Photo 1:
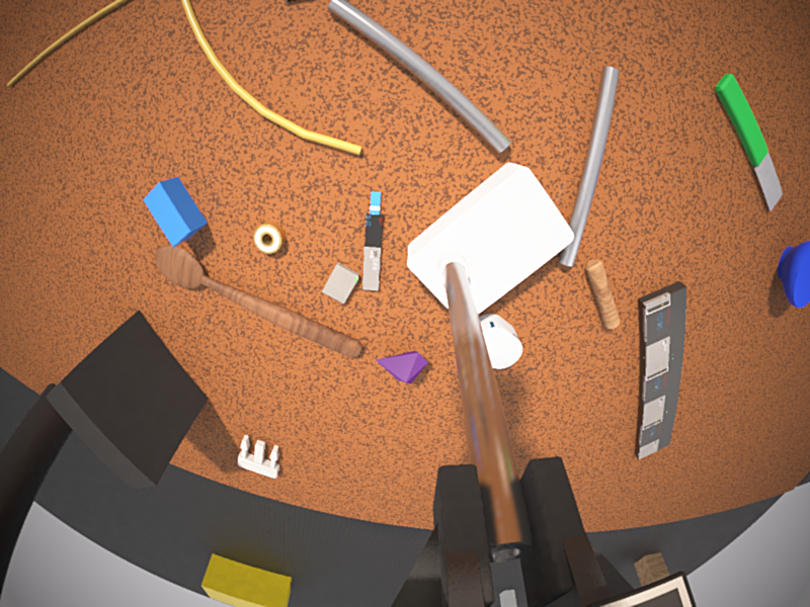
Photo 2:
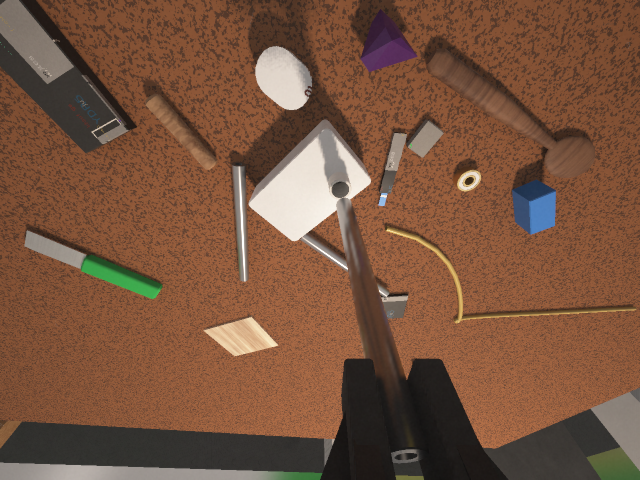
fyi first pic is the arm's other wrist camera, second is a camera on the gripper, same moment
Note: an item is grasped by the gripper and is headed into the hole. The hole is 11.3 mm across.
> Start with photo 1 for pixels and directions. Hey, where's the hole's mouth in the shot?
(454,273)
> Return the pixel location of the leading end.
(453,271)
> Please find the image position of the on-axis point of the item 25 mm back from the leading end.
(460,299)
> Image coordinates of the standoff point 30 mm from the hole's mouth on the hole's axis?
(462,302)
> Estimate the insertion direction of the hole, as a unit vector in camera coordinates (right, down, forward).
[0.02, -0.45, 0.89]
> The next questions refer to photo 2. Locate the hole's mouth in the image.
(340,189)
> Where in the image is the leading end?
(344,204)
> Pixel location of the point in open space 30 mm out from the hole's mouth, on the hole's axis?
(345,214)
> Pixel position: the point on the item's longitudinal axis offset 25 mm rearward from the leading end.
(349,226)
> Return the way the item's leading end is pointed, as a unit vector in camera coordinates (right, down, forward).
[-0.03, -0.57, 0.82]
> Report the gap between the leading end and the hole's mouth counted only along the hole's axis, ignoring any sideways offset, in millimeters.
10.7
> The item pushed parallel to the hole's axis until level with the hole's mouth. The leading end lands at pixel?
(342,197)
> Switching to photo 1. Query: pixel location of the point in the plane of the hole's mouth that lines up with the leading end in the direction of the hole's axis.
(451,263)
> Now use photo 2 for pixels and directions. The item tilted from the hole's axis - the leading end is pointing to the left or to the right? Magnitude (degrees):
1 degree left
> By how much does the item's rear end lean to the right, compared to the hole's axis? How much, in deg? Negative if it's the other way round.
1
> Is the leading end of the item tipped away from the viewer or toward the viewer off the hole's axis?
Away
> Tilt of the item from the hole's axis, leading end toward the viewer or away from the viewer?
Away
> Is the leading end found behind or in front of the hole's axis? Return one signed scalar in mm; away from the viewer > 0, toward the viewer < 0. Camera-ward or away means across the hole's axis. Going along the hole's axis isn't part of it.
5.1
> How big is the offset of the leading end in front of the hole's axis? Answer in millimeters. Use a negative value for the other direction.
-5.1
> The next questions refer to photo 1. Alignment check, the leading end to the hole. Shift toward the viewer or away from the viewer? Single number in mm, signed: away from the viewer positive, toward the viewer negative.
5.2
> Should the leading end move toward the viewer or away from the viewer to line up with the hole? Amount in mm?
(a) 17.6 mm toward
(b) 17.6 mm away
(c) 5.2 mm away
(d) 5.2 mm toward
c
